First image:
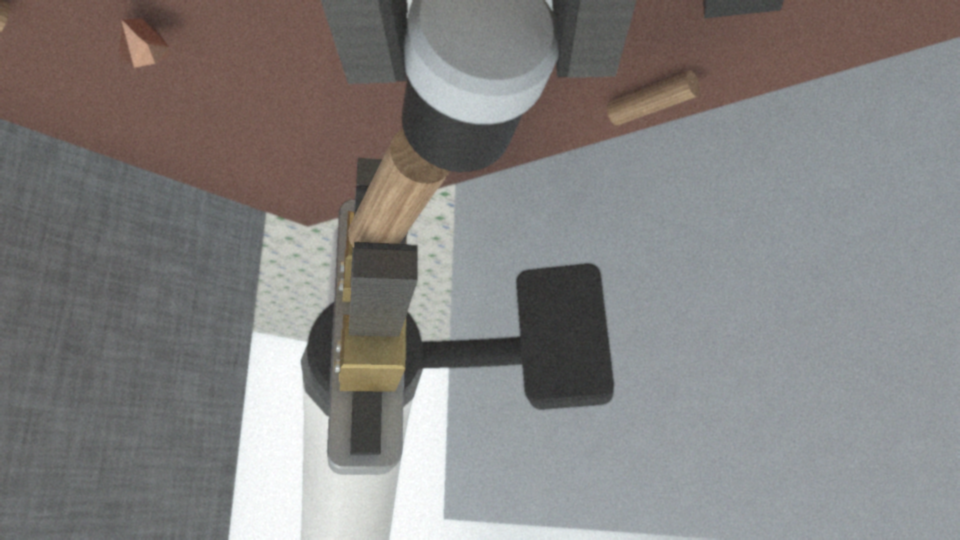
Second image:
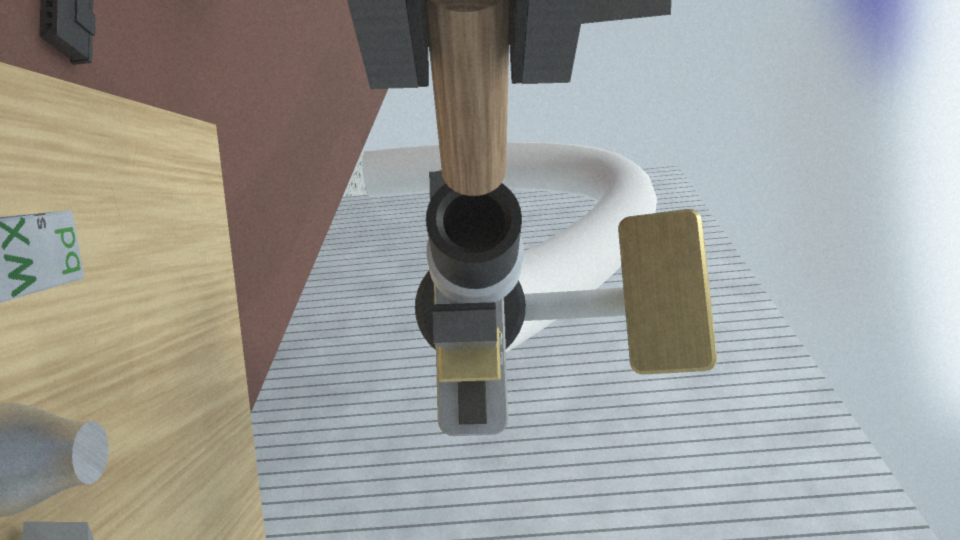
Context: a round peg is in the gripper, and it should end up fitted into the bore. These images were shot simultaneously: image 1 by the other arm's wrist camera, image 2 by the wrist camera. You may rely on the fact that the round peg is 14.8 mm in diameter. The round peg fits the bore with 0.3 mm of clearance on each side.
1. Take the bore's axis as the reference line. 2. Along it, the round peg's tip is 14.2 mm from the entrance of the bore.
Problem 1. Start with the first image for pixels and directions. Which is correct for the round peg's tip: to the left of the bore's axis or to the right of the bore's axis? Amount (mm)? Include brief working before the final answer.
Tip at (422,153), bore at (457,121)
Gap along the axis ≈ 14.2 mm
Pushed straight in, it lands at (429,121)
Its miss has a component of 27.0 px to the left
Scale that way ≈ 4.8 px/mm
Offset = 27.0 / 4.8 = 5.6 mm
So: 5.6 mm left
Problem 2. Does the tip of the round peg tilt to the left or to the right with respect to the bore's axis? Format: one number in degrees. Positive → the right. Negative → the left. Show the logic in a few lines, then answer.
Tip at (422,153)
50 mm back along its center line: (374,233)
If it were straight, that would be at (403,236)
The difference has a component of 27.8 px to the left
At about 3.48 px/mm, that's 27.8 / 3.48 = 8.0 mm
Its rear end leans asin(8.0 / 50) = 9° that way, so its tip points to the right
So: 9
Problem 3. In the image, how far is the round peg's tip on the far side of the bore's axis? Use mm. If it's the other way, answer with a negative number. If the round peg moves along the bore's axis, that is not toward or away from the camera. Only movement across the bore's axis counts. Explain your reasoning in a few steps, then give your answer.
The first image: tip at (422,153), bore at (457,121)
The second image: tip at (473,169), bore at (473,217)
Let g be the gap along the axis, d the offset away from the first image's camera, and s the offset to the right in the first image
s ≈ -5.6 mm
In the first image it looks 9.2 mm out along the axis: 0.54 g - 0.84 d - 0.03 s = 9.2
In the second image it looks 0.4 mm across the axis (right is positive): -0.97 d + 0.22 s = 0.4
Solving: g = 14.1 mm, d = -1.7 mm
So: -1.7
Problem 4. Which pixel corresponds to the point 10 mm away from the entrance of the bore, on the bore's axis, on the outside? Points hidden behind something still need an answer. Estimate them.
(450,145)
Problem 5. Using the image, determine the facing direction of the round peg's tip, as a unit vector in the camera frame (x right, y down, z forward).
[0.34, -0.32, -0.88]
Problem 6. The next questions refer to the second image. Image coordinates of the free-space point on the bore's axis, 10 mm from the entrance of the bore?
(473,200)
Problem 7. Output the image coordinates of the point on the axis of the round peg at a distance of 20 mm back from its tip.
(471,109)
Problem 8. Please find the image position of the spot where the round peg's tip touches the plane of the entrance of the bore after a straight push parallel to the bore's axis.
(474,196)
